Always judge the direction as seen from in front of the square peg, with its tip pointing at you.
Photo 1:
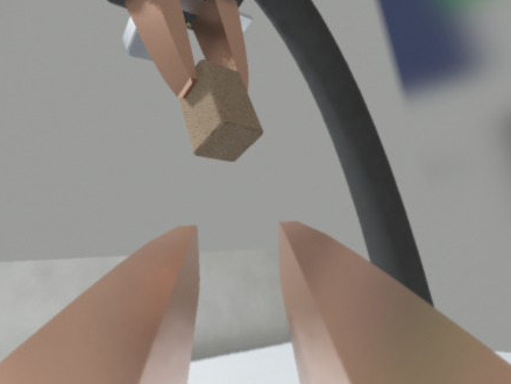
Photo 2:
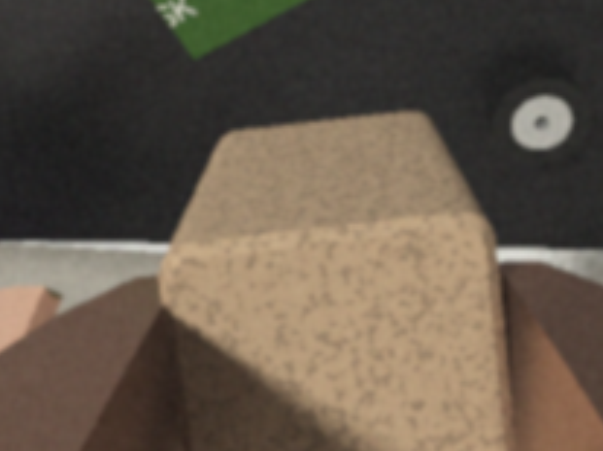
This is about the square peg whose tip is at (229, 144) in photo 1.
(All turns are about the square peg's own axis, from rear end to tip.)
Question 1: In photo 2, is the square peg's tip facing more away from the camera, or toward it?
away
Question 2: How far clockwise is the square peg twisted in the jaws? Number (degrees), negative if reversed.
+4
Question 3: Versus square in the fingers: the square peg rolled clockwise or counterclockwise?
clockwise
